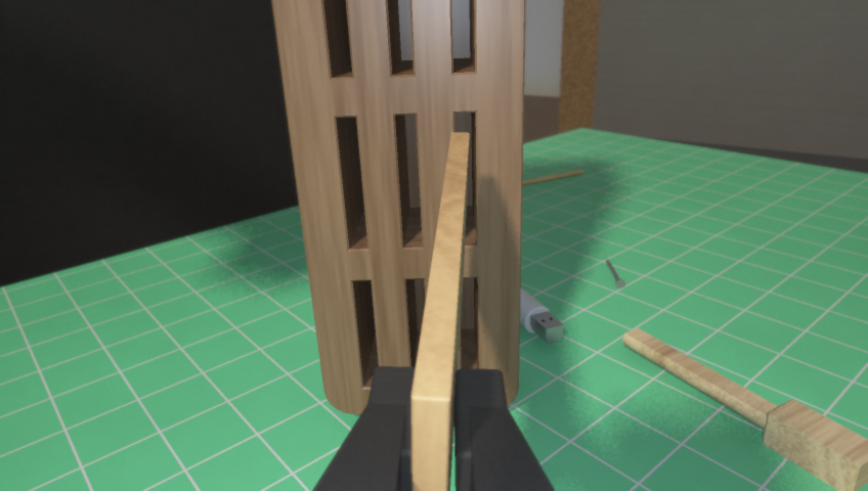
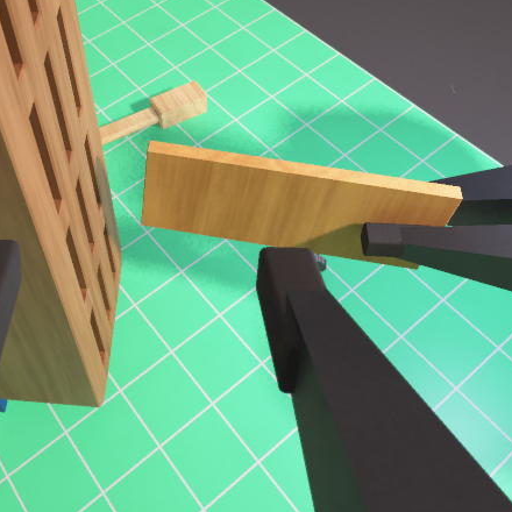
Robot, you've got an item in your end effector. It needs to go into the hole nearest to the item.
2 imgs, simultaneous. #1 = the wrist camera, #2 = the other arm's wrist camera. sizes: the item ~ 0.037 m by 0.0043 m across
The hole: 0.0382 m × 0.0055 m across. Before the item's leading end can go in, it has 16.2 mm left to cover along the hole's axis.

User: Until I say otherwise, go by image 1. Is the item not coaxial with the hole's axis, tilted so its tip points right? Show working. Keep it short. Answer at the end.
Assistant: Tip at (458, 202)
50 mm back along its center line: (446, 323)
If it were straight, that would be at (462, 296)
The difference has a component of 18.6 px left
At about 5.64 px/mm, that's 18.6 / 5.64 = 3.3 mm
Its tail end leans asin(3.3 / 50) = 4° that way, so its tip points right
=> Yes
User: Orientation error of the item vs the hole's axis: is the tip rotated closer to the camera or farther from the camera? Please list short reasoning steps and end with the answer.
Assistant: Tip at (458, 202)
50 mm back along its center line: (446, 323)
If it were straight, that would be at (462, 296)
The difference has a component of 27.3 px farther from the camera
At about 4.95 px/mm, that's 27.3 / 4.95 = 5.5 mm
Its tail end leans asin(5.5 / 50) = 6° that way, so its tip points closer to the camera
=> Closer
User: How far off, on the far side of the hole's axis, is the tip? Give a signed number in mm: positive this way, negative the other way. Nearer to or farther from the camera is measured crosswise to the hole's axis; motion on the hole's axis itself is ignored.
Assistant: 0.1
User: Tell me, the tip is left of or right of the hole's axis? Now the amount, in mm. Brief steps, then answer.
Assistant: Tip at (458, 202), hole at (466, 182)
Gap along the axis ≈ 16.2 mm
Pushed straight in, it lands at (457, 183)
Its miss has a component of 9.5 px left
Scale that way ≈ 3.63 px/mm
Offset = 9.5 / 3.63 = 2.6 mm
=> 2.6 mm left
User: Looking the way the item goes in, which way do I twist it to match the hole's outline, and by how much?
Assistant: Counterclockwise, 3°
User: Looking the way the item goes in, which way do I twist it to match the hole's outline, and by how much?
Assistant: Counterclockwise, 3°
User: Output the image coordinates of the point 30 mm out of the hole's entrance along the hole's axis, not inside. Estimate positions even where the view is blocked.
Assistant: (470, 221)
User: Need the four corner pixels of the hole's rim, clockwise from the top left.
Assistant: (454, 113), (475, 112), (477, 246), (458, 246)
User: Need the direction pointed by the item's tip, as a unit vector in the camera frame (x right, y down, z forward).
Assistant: [0.08, -0.49, 0.87]
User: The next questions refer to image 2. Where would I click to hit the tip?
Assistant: (144, 184)
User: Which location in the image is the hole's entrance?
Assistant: (94, 175)
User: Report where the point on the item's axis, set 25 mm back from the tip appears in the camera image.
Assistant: (225, 197)
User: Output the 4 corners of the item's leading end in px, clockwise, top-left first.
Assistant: (149, 140), (142, 214), (140, 224), (147, 151)
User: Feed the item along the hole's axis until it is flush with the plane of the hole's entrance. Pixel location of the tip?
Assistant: (93, 182)
